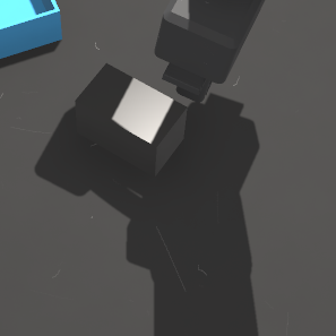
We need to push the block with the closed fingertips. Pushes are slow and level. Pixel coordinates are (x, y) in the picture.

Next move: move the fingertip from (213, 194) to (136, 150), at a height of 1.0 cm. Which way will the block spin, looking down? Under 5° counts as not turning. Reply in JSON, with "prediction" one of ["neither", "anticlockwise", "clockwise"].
{"prediction": "clockwise"}
